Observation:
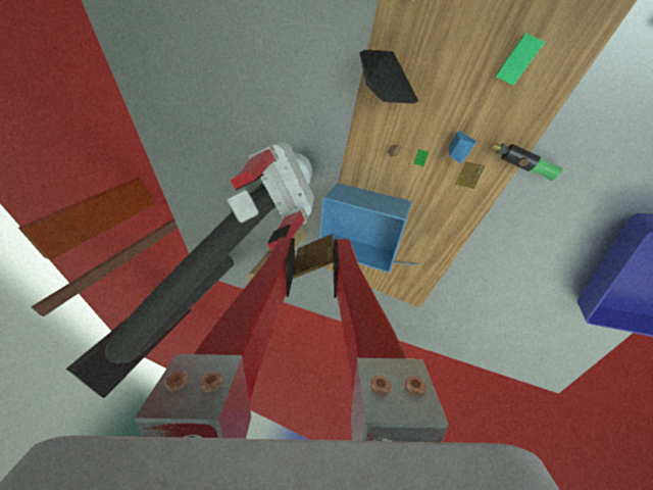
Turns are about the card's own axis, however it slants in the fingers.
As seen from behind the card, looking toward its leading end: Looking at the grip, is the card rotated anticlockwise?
yes
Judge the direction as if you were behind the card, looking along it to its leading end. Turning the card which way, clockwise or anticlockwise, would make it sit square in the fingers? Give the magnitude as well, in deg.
clockwise, 27°
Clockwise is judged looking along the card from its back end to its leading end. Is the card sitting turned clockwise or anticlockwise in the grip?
anticlockwise
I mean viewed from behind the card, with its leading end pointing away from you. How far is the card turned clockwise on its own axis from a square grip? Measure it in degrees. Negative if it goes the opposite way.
-27
